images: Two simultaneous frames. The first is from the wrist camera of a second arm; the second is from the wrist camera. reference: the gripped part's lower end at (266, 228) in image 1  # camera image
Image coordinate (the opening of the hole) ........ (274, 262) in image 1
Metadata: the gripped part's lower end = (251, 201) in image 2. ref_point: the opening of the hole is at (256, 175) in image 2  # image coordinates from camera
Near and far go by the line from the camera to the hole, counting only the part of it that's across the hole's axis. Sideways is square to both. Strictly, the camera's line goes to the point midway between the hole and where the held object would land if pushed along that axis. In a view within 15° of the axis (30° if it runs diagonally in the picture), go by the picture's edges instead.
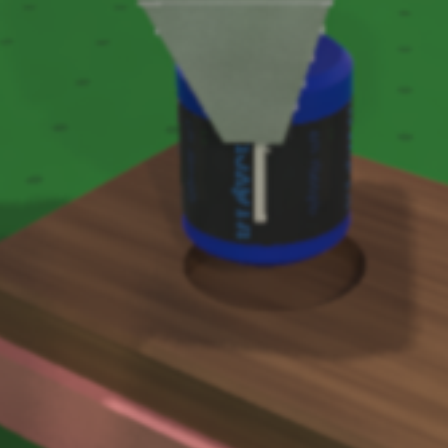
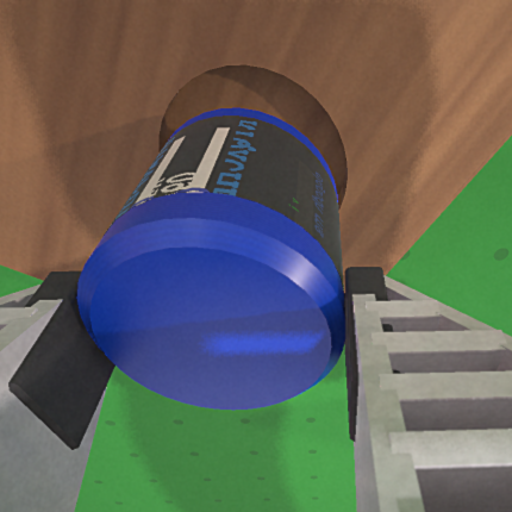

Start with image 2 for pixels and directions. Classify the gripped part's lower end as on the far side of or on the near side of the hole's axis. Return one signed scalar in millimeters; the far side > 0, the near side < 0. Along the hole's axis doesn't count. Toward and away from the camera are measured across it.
1.7
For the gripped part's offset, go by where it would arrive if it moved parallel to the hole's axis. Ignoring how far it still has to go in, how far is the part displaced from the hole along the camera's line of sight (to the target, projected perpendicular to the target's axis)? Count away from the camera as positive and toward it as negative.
+1.7 mm
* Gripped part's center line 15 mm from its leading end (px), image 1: (265, 160)
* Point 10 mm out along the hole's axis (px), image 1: (274, 218)
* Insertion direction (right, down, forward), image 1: [0.03, 0.84, 0.55]
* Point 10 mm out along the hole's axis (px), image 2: (250, 199)
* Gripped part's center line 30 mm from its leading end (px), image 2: (226, 306)
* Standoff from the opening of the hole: 7.4 mm
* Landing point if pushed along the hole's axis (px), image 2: (255, 183)
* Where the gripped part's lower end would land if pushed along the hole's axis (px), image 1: (266, 261)
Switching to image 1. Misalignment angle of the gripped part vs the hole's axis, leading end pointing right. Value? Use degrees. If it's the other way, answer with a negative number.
0
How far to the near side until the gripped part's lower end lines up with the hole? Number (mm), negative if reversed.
0.4
